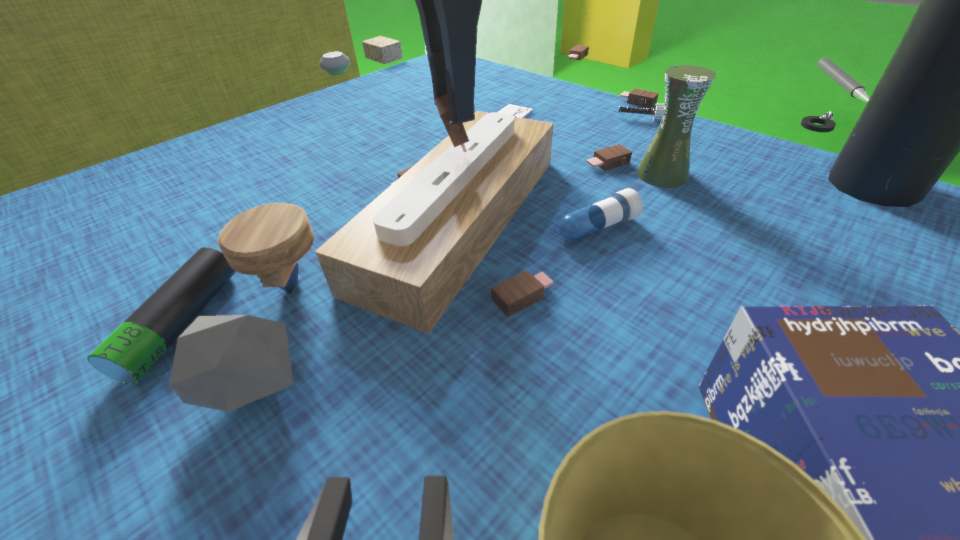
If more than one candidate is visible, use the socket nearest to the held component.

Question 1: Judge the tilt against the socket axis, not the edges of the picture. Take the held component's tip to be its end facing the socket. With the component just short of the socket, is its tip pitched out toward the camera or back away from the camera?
Back away from the camera
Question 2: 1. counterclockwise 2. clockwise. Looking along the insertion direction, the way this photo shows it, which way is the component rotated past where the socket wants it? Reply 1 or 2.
1
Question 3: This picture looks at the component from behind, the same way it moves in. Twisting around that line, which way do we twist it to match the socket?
Clockwise.
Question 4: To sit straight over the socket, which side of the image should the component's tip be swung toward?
Left
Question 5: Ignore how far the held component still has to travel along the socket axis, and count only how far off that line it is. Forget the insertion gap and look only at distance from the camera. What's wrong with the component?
Too close to the camera.
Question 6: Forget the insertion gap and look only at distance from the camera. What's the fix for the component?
Move it away from the camera.
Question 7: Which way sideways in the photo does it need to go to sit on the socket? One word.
right
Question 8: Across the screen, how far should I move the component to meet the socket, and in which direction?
6 mm to the right
